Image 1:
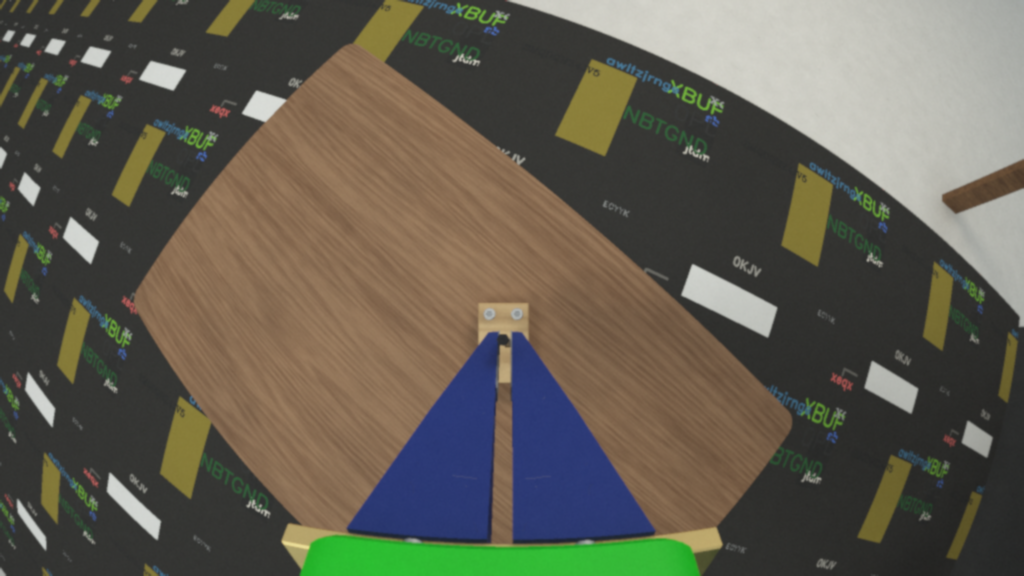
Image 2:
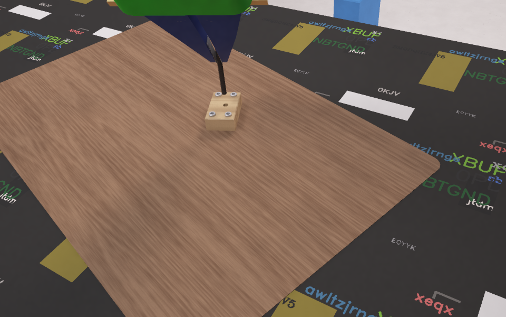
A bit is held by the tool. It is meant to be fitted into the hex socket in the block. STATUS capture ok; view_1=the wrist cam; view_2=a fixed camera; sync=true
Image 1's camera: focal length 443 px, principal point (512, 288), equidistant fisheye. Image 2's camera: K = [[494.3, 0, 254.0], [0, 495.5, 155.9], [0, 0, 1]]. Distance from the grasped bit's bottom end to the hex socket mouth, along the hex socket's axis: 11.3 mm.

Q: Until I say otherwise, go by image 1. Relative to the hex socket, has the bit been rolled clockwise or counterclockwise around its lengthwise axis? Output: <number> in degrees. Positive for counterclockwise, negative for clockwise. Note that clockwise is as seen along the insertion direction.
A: 0.0
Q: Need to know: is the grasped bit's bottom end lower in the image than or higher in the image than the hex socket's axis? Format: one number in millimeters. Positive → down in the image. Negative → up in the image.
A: 0
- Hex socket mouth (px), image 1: (507, 342)
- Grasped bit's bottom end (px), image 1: (507, 342)
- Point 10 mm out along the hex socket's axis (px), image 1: (507, 342)
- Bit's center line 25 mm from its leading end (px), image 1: (505, 341)
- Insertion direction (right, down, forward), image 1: [0.00, 0.13, 0.99]
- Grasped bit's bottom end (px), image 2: (224, 93)
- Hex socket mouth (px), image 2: (225, 105)
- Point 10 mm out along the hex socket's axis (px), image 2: (224, 95)
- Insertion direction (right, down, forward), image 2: [0.07, 0.75, 0.66]
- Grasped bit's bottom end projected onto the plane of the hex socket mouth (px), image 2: (225, 104)
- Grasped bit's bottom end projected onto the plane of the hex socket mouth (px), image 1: (507, 342)
